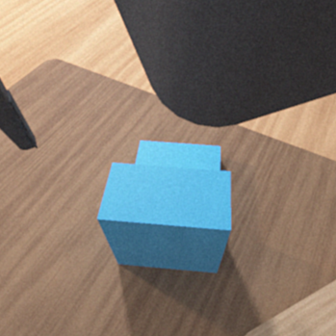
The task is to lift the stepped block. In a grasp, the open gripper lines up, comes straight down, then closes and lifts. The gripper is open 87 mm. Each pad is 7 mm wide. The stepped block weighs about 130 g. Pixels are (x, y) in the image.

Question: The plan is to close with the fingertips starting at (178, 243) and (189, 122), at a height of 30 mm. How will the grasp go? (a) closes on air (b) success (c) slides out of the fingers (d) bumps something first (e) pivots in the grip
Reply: d
